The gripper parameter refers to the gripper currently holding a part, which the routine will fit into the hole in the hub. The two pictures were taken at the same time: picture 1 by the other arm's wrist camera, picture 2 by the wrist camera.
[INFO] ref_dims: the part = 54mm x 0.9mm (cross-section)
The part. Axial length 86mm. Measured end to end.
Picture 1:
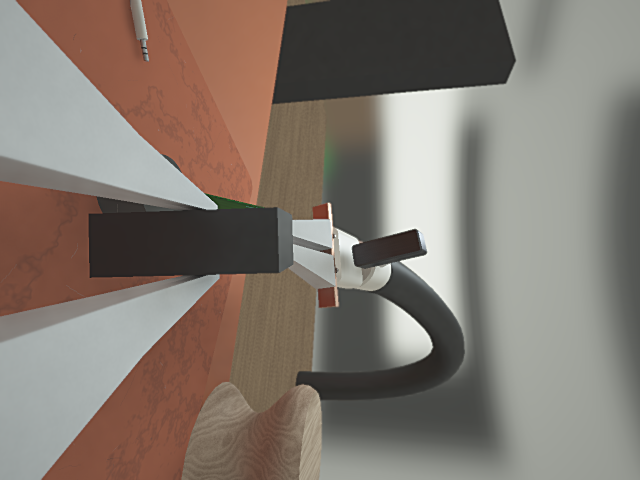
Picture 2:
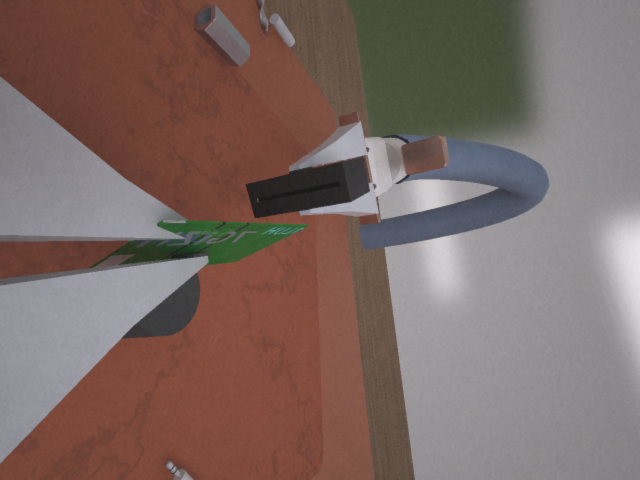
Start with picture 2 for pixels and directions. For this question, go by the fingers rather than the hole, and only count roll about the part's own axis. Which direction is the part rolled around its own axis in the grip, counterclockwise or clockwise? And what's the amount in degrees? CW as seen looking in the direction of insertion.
18.7° counterclockwise

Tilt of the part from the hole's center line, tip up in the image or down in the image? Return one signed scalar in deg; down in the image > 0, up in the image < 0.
14.8

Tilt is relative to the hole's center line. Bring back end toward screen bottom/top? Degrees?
Toward screen bottom, 14.8°

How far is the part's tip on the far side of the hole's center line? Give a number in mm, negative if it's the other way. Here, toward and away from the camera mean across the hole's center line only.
15.6

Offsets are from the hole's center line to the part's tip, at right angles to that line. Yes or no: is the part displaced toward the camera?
No

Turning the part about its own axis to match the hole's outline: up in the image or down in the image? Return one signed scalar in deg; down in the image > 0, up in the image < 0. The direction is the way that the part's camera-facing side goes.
15.9

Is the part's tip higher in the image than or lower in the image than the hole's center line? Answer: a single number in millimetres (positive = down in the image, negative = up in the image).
20.9

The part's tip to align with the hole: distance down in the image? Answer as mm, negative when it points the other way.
-20.9
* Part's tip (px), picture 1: [215, 196]
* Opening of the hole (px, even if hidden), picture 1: [222, 241]
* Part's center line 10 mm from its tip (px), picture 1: [222, 203]
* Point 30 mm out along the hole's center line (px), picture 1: [241, 240]
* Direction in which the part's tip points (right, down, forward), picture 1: [-0.06, -0.27, -0.96]
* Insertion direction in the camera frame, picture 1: [-0.05, -0.01, -1.00]
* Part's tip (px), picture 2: [270, 244]
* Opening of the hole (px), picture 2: [295, 192]
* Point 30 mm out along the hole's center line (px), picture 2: [267, 202]
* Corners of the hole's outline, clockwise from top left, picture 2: [257, 198], [338, 181], [339, 185], [258, 201]
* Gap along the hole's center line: 21.8 mm
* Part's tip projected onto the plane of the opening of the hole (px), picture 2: [289, 233]
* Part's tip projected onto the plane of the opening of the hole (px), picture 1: [197, 190]
